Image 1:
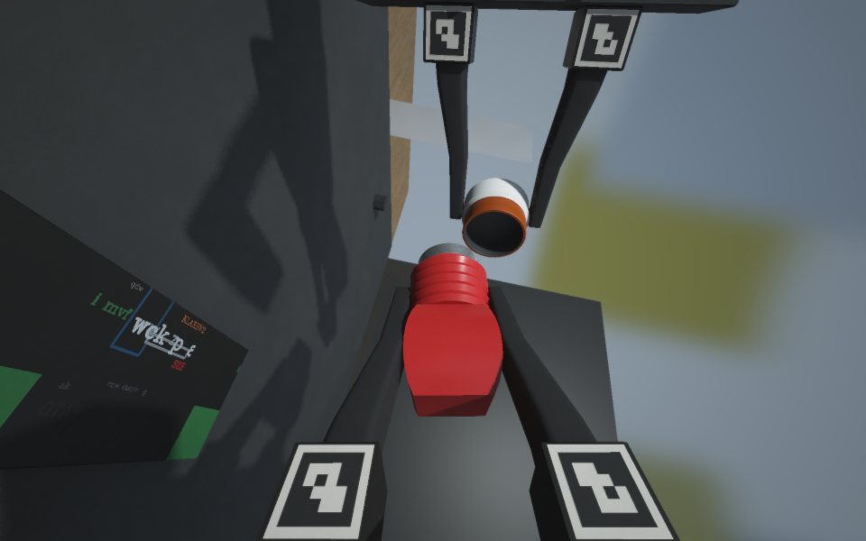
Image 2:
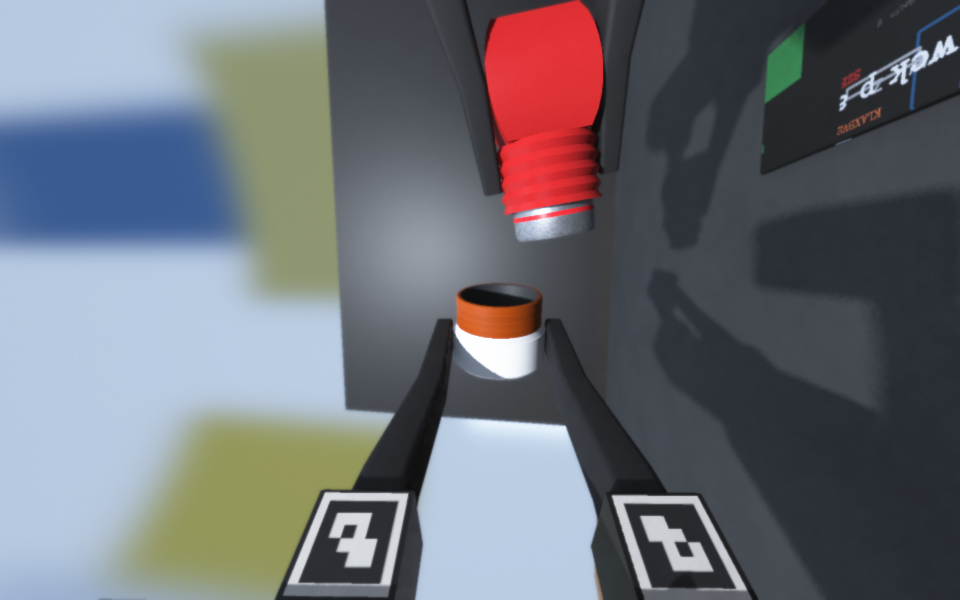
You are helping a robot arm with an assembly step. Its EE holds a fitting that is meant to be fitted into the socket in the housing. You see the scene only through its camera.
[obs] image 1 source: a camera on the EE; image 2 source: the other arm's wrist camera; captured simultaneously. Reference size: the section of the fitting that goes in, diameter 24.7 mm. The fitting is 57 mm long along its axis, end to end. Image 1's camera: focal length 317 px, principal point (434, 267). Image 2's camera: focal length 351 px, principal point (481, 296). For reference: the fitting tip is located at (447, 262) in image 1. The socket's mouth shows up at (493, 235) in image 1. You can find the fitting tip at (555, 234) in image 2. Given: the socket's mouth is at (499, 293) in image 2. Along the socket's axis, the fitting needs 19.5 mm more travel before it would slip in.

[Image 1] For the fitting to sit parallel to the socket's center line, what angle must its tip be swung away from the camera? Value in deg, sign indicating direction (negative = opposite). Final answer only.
+5

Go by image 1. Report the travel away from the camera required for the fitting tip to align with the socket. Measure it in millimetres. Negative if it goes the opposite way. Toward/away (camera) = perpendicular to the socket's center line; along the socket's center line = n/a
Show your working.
Image 1: tip at (447, 262), socket at (493, 235)
Image 2: tip at (555, 234), socket at (499, 293)
Let g be the gap along the axis, d the offset away from image 1's camera, and s the offset to the right in image 1
s ≈ -17.7 mm
In image 1 it looks 12.2 mm out along the axis: 0.64 g + 0.76 d + 0.07 s = 12.2
In image 2 it looks 19.1 mm out along the axis: 0.96 g + 0.29 d = 19.1
Solving: g = 19.5 mm, d = 1.2 mm
Final answer: -1.2

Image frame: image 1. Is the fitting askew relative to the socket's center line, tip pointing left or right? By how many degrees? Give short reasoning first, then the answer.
Tip at (447, 262)
50 mm back along its center line: (451, 383)
If it were straight, that would be at (423, 375)
The difference has a component of 28.5 px right
At about 3.19 px/mm, that's 28.5 / 3.19 = 8.9 mm
Its rear end leans asin(8.9 / 50) = 10° that way, so its tip points left
Final answer: 10° left

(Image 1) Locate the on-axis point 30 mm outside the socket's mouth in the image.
(489, 285)

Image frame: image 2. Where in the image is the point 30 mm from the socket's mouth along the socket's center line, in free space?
(500, 200)

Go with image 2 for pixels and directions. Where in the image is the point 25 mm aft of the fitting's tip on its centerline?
(544, 151)

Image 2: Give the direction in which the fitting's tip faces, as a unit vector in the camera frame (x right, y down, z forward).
[0.18, 0.96, 0.20]

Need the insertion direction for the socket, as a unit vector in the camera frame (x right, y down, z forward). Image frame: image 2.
[0.00, 0.95, 0.30]

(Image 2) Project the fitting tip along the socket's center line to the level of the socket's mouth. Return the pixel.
(552, 293)

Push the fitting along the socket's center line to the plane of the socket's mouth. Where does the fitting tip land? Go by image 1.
(454, 232)

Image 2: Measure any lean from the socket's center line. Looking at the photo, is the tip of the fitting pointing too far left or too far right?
It's pointing too far right.

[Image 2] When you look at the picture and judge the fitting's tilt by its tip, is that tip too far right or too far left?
The tip is too far right.
